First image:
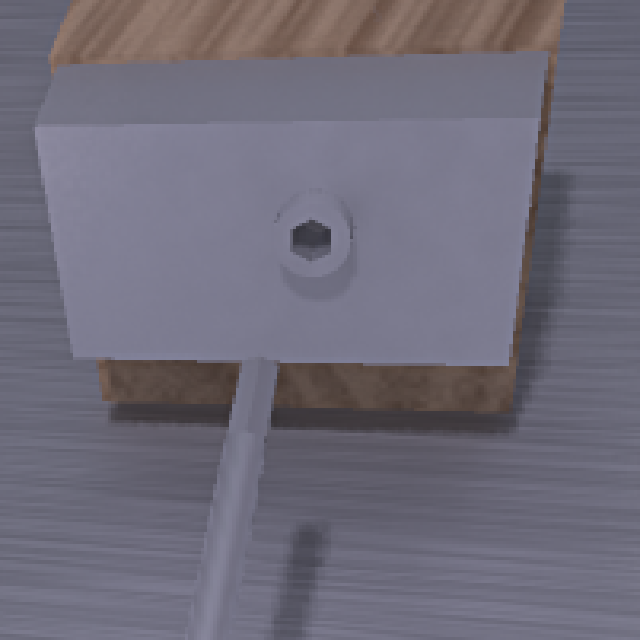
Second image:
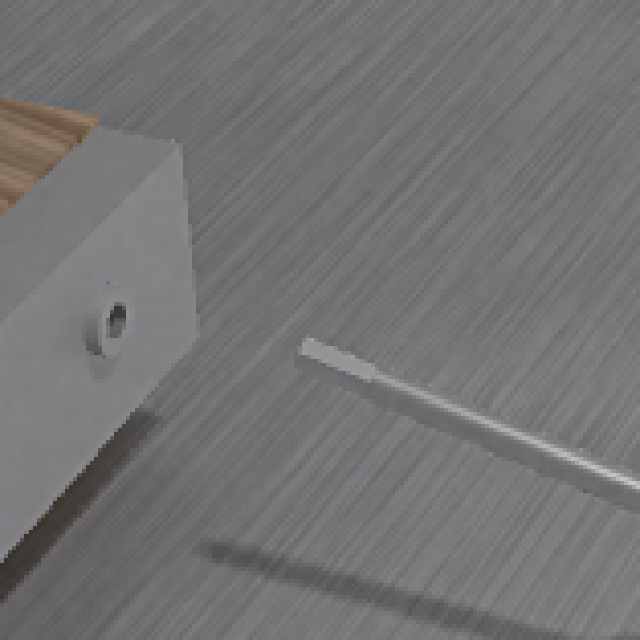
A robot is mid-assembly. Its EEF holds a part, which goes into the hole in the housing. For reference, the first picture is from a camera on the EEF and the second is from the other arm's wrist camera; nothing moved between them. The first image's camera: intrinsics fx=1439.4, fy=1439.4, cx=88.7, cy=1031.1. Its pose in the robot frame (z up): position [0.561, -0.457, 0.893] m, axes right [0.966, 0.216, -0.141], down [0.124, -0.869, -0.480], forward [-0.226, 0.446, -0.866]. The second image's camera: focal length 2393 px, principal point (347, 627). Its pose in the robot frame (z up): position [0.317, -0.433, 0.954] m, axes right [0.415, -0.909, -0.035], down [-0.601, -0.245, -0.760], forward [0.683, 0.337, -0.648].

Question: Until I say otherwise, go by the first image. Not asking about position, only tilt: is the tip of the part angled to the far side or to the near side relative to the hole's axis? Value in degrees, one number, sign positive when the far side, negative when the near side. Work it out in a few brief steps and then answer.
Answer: Tip at (260, 368)
20 mm back along its center line: (229, 526)
If it were straight, that would be at (228, 498)
The difference has a component of 29.9 px to the far side
At about 7.54 px/mm, that's 29.9 / 7.54 = 4.0 mm
Its back end leans asin(4.0 / 20) = 12° that way, so its tip points to the near side
=> -12
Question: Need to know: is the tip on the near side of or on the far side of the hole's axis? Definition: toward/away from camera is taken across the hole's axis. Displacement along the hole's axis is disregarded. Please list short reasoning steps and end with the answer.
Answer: The first image: tip at (260, 368), hole at (311, 240)
The second image: tip at (300, 351), hole at (117, 321)
Let g be the gap along the axis, d the offset away from the first image's camera, and s the offset to the right in the first image
s ≈ -2.3 mm
In the first image it looks 12.8 mm out along the axis: 0.56 g + 0.83 d + 0.01 s = 12.8
In the second image it looks 22.6 mm out along the axis: 0.89 g + 0.18 d + 0.41 s = 22.6
Solving: g = 27.0 mm, d = -2.8 mm
=> Near side
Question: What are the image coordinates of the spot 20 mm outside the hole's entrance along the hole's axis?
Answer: (285, 352)
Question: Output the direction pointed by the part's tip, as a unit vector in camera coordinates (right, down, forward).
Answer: [0.19, -0.95, 0.26]
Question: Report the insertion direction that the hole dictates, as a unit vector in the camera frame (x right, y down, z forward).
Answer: [0.22, -0.87, 0.45]
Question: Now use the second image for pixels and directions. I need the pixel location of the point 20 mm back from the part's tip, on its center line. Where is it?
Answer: (448, 414)
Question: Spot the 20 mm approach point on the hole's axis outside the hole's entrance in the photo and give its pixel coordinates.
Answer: (257, 353)
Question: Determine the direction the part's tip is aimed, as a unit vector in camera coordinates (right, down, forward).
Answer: [-0.89, -0.40, 0.20]
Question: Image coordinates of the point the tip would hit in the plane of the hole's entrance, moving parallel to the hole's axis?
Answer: (108, 308)
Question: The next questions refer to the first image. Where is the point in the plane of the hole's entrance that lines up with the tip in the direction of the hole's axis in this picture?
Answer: (297, 216)
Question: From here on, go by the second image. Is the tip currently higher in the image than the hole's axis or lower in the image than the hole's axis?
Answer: Higher
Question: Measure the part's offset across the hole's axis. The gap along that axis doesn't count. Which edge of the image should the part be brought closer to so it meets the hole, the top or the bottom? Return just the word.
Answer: bottom
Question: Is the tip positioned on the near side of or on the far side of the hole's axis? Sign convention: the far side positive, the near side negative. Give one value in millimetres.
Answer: -3.1
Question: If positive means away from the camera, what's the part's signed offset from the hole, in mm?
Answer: -3.1 mm
